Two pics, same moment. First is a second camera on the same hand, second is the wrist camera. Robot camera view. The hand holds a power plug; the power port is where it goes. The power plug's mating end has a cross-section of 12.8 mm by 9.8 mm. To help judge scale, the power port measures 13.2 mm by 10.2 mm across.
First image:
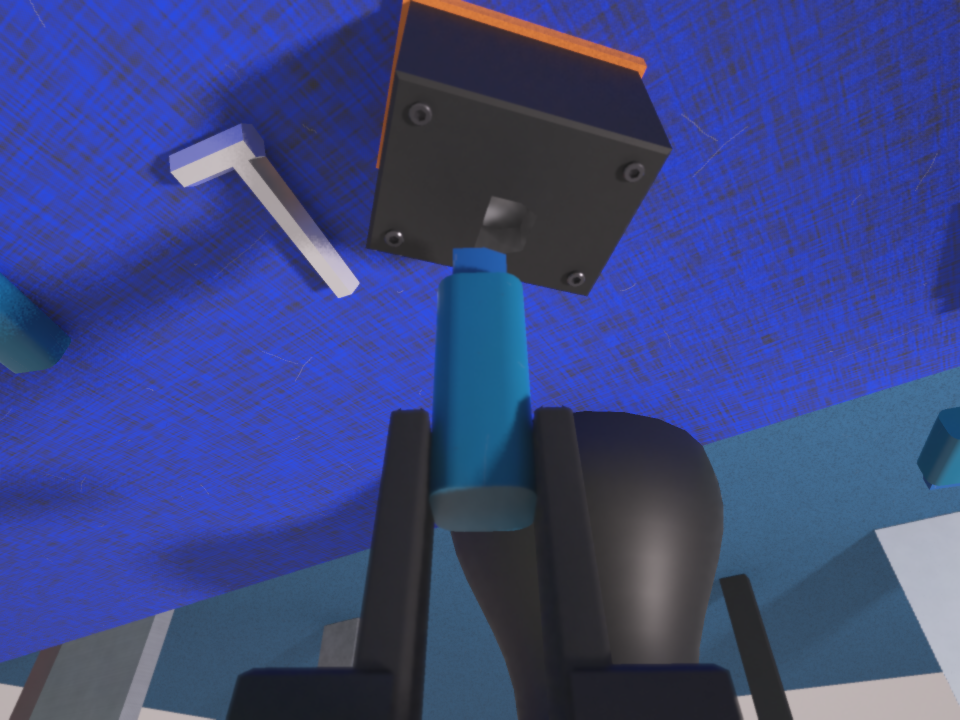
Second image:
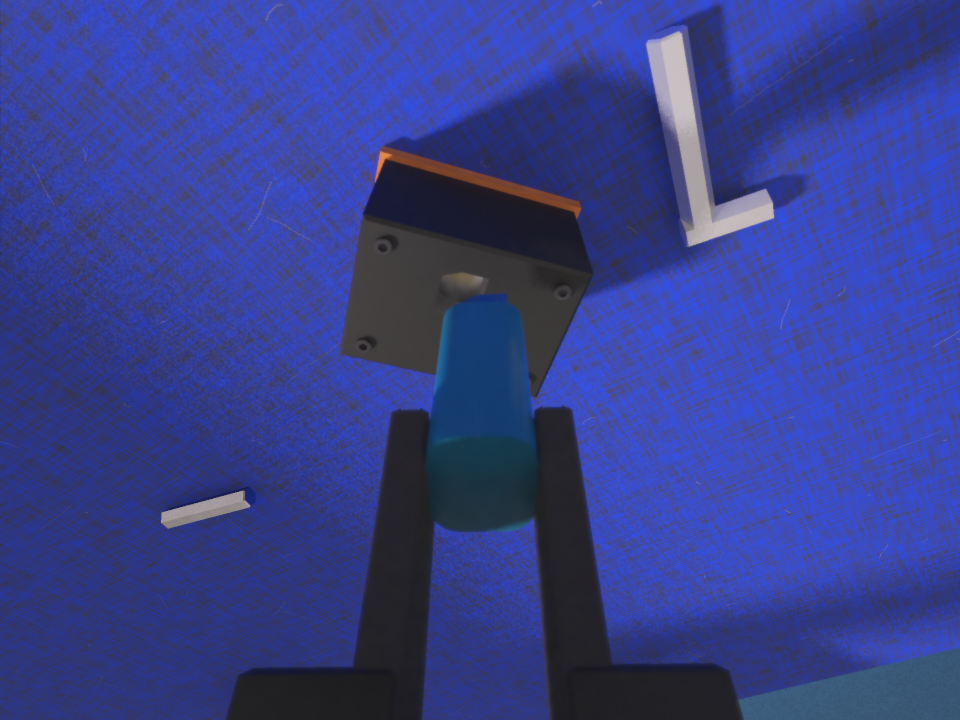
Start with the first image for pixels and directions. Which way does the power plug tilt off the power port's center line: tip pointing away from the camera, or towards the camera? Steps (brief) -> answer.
Tip at (480, 270)
30 mm back along its center line: (482, 402)
If it were straight, that would be at (481, 392)
The difference has a component of 10.9 px away from the camera
At about 3.7 px/mm, that's 10.9 / 3.7 = 2.9 mm
Its rear end leans asin(2.9 / 30) = 6° that way, so its tip points towards the camera
So: towards
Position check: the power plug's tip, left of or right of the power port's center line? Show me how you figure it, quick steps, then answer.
Tip at (480, 270), power port at (506, 228)
Gap along the axis ≈ 11.7 mm
Pushed straight in, it lands at (480, 234)
Its miss has a component of 26.4 px left
Scale that way ≈ 4.79 px/mm
Offset = 26.4 / 4.79 = 5.5 mm
So: left
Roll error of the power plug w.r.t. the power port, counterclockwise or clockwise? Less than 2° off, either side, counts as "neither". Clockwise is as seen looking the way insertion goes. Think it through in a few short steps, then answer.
Across its tip, its midline runs from (455, 271) to (505, 270)
Matched to the power port, that would run from (456, 266) to (504, 275)
So it's rolled about 17° counterclockwise
So: counterclockwise
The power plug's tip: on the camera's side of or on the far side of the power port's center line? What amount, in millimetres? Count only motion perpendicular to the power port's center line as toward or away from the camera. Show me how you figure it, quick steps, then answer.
The first image: tip at (480, 270), power port at (506, 228)
The second image: tip at (483, 321), power port at (459, 297)
Let g be the gap along the axis, d the offset away from the first image's camera, and s the offset to the right in the first image
s ≈ -5.5 mm
In the first image it looks 7.7 mm out along the axis: 0.59 g + 0.81 d + 0.03 s = 7.7
In the second image it looks 4.6 mm out along the axis: 0.53 g - 0.84 d + 0.1 s = 4.6
Solving: g = 11.7 mm, d = 1.2 mm
So: far side, 1.2 mm
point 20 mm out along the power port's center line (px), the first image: (510, 293)
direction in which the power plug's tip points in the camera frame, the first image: [-0.01, -0.82, 0.58]
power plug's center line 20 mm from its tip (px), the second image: (482, 373)
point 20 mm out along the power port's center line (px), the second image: (456, 350)
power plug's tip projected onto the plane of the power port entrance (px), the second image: (483, 292)
